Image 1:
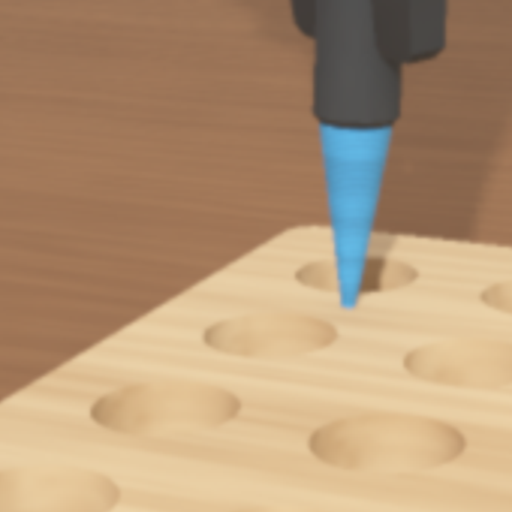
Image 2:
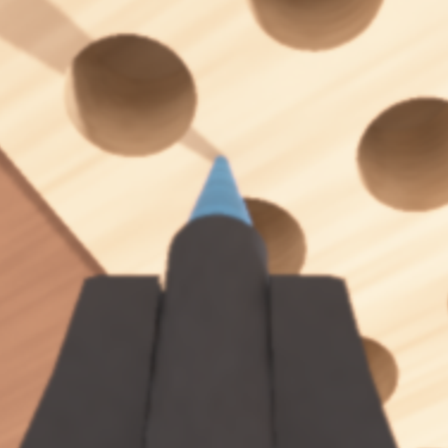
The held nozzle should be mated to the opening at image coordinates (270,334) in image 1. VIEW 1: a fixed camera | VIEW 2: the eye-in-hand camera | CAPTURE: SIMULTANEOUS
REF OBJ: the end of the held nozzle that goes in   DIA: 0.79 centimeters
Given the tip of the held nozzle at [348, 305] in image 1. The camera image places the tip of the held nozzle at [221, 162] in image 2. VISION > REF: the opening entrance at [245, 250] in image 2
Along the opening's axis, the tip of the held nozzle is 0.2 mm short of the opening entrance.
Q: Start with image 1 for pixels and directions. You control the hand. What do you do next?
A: Tilt the held nozzle's back end 3° left, pivoting on its tip. Shift the held nozzle 8.3 mm left and 8.4 mm closer to the camera. Then push it straight in.

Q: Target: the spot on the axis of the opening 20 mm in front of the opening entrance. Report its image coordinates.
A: [266, 147]

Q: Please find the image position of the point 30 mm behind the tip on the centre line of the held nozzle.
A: [359, 31]

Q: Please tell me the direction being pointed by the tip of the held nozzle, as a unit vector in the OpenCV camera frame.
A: [-0.04, 0.98, 0.18]

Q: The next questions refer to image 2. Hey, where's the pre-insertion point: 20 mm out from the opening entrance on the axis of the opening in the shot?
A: [245, 358]

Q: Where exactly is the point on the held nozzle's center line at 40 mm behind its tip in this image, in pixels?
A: [212, 377]

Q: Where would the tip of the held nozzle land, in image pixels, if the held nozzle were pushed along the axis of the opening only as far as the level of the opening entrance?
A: [221, 161]

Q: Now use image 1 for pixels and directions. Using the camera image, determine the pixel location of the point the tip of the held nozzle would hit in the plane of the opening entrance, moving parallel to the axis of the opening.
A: [348, 307]
